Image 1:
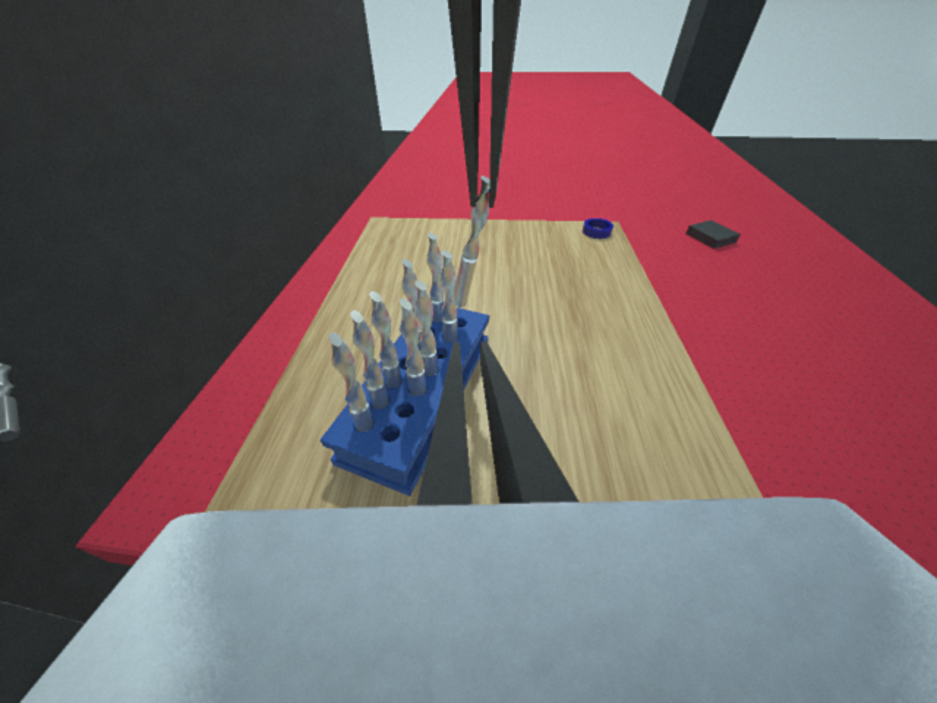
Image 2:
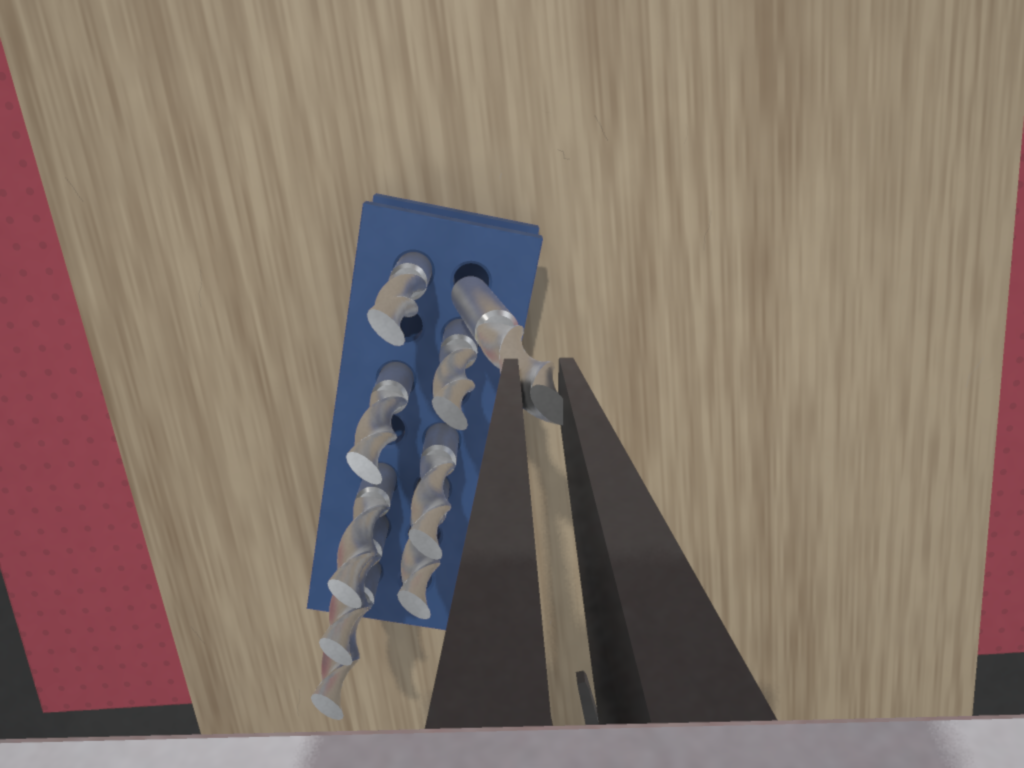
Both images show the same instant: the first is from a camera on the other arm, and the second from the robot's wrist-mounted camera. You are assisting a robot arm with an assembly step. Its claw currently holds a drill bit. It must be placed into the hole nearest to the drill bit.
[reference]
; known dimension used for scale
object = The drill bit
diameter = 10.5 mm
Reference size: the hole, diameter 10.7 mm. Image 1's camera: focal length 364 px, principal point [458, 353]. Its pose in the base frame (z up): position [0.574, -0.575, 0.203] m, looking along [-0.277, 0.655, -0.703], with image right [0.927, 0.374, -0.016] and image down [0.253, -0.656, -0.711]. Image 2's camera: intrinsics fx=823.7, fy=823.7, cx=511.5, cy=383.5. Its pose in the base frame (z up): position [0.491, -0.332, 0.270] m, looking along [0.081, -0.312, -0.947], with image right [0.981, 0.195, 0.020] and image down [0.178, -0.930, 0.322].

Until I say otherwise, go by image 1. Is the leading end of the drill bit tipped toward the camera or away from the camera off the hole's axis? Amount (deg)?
away, 3°
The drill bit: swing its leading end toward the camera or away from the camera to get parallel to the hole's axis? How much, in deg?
toward, 3°
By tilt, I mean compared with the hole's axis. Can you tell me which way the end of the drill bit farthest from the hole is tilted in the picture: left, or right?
Right
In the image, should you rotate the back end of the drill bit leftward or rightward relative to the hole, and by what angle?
Leftward, 11°
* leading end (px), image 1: [458, 303]
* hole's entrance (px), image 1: [459, 322]
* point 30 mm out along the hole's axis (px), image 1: [458, 288]
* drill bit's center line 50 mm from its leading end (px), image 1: [473, 241]
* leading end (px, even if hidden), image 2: [469, 294]
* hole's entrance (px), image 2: [471, 281]
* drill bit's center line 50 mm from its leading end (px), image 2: [507, 346]
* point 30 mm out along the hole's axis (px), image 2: [468, 305]
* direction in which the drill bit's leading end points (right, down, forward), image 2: [-0.22, -0.33, 0.92]
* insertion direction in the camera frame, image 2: [-0.02, -0.32, 0.95]
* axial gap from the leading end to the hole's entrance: 17.2 mm
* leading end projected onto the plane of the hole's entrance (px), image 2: [471, 281]
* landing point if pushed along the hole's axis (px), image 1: [459, 322]
